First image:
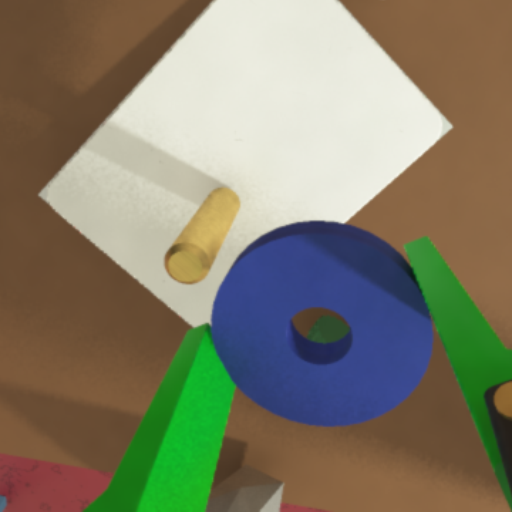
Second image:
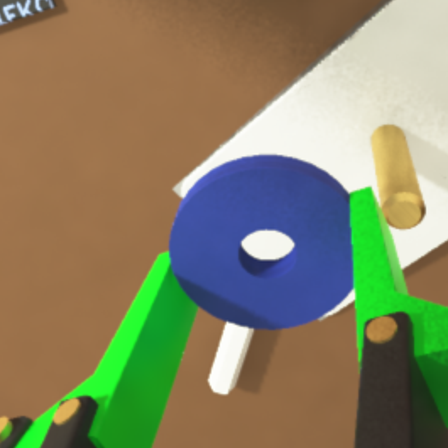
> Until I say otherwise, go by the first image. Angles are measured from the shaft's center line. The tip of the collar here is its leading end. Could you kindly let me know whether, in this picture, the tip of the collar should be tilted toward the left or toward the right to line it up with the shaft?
The tip should be tilted toward the left.

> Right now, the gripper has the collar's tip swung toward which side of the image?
Right

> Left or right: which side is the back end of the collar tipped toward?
Left

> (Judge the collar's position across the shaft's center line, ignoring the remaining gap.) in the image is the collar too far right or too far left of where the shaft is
too far right

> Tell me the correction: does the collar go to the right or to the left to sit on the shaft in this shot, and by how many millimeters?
To the left, 34.0 millimeters

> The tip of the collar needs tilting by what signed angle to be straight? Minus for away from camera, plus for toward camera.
-2°

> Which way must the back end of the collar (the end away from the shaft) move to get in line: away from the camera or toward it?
Toward it
